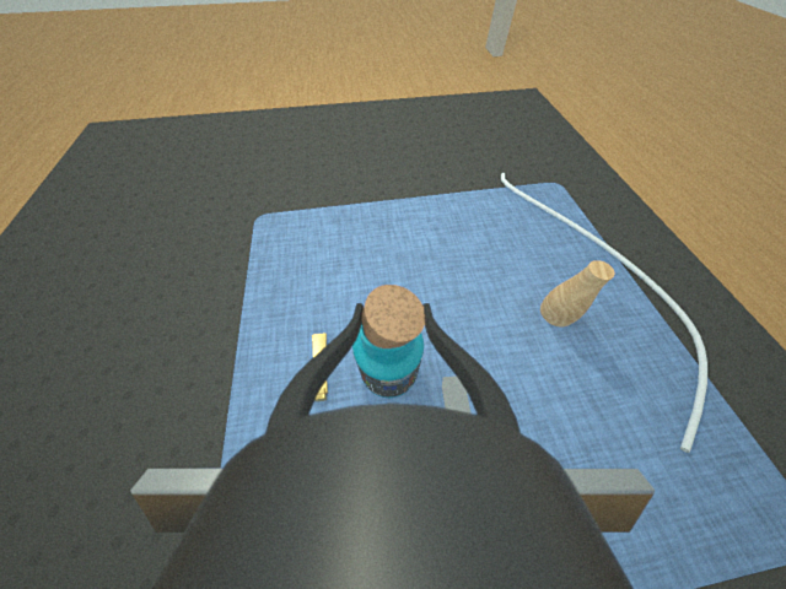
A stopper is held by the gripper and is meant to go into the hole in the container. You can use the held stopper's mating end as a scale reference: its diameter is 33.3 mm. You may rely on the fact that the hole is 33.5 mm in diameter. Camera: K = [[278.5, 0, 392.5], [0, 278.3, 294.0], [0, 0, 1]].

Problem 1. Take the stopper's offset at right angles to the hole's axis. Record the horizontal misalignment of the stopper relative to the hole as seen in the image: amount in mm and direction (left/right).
2.3 mm left
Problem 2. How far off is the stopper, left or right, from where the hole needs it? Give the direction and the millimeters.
2.3 mm left
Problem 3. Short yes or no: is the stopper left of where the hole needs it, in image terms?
Yes
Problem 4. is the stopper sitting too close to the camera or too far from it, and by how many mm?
too close to the camera, 5.6 mm
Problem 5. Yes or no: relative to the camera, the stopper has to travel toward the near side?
No
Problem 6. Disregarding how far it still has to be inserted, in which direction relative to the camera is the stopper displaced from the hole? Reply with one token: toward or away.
toward
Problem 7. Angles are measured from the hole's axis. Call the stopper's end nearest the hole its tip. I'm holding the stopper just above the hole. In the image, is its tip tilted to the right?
No
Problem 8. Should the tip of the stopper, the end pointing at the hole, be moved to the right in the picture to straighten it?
Yes
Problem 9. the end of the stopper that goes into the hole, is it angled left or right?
left
